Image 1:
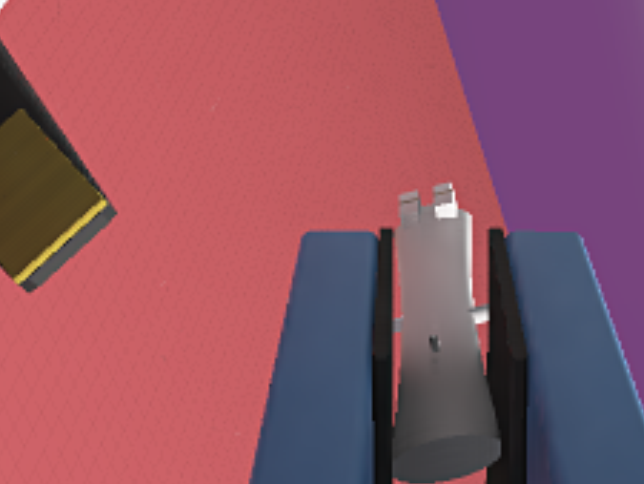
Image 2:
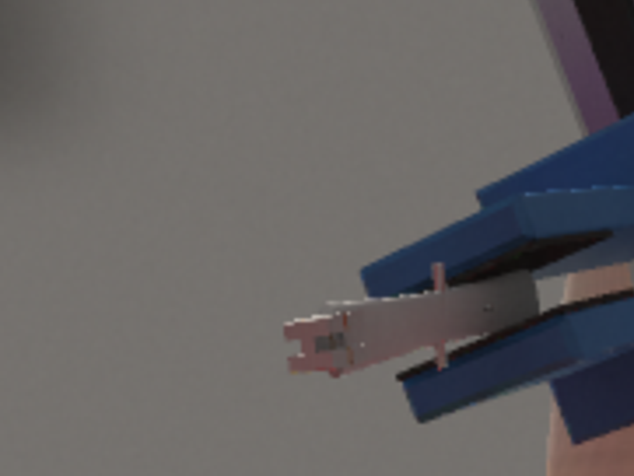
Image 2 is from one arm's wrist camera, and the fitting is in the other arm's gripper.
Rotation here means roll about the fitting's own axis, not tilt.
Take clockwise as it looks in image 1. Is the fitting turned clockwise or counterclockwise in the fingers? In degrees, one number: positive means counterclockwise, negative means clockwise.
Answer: 15
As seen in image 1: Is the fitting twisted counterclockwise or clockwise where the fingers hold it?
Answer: Counterclockwise
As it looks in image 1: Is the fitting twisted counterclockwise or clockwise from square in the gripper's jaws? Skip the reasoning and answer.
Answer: Counterclockwise
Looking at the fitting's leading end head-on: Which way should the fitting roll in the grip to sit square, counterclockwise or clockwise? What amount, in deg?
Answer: 15° counterclockwise
